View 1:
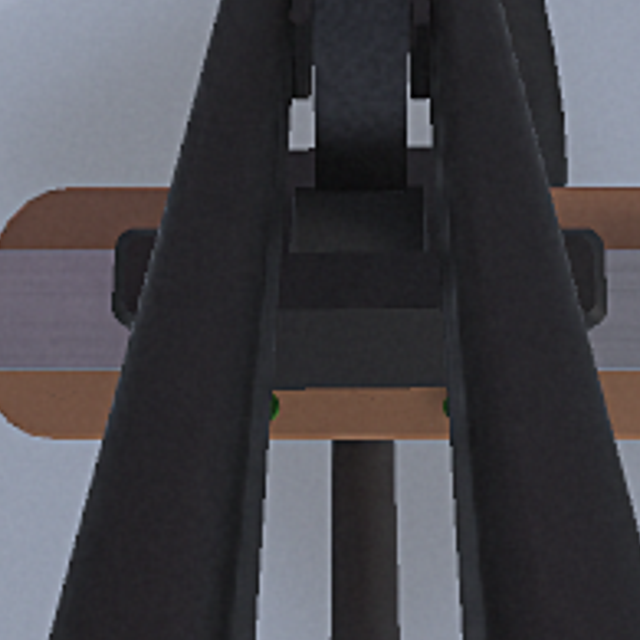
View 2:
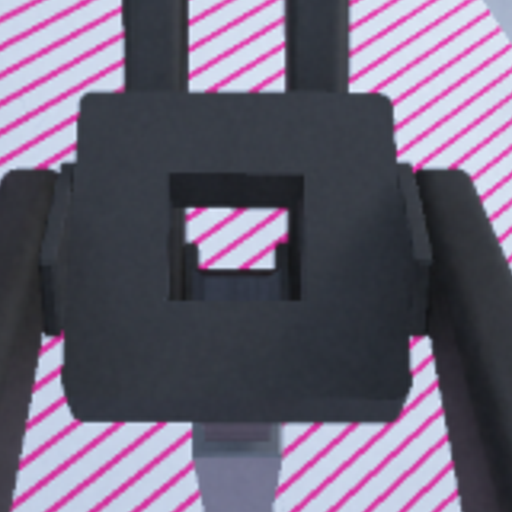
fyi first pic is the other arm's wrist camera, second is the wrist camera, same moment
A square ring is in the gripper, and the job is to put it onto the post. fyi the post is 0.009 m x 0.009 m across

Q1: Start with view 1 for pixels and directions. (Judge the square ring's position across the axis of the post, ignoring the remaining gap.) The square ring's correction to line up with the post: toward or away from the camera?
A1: Away
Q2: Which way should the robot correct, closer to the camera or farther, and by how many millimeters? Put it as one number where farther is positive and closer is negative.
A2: +3.5 mm
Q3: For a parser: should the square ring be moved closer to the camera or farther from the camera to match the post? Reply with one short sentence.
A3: It should be moved farther from the camera.
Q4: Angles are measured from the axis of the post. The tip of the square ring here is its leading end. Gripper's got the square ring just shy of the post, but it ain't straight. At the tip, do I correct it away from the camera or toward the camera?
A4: Toward
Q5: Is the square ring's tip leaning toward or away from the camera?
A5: It's leaning away from the camera.
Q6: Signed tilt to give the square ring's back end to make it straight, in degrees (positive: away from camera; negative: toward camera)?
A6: +6°
